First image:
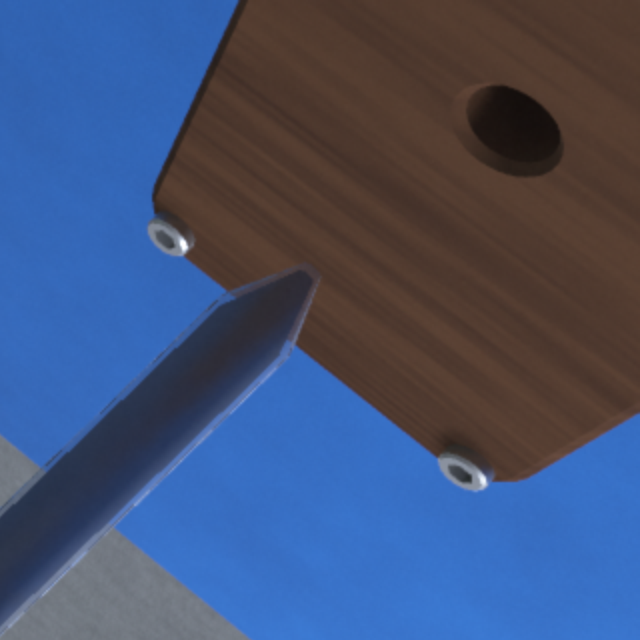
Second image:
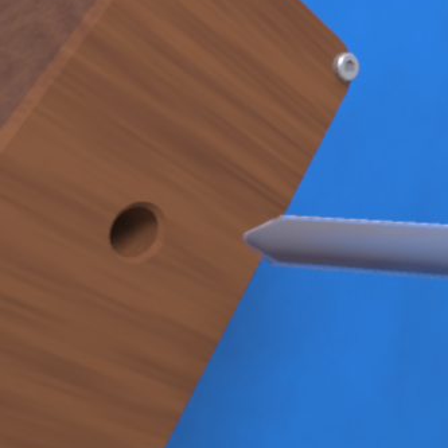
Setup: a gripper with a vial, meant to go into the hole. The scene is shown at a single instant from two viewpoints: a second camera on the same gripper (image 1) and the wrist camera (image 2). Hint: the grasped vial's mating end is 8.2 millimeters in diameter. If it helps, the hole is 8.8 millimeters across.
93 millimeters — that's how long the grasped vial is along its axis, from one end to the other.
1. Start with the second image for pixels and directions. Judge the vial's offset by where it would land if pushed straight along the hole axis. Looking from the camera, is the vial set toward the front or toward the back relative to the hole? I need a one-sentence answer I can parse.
It is set toward the back.

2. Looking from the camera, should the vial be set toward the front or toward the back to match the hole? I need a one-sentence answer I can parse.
It should be set toward the front.

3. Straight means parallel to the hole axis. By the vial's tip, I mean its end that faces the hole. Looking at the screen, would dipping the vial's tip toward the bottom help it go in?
No

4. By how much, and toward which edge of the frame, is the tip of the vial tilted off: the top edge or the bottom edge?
1.9° toward the bottom edge

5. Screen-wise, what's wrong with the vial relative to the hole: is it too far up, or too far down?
It's too far up on the screen.

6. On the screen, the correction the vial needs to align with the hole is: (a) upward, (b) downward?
(b) downward

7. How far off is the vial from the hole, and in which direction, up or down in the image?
1.1 mm up

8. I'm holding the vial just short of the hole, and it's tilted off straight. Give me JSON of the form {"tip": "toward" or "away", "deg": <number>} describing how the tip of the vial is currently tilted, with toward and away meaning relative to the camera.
{"tip": "toward", "deg": 2.5}
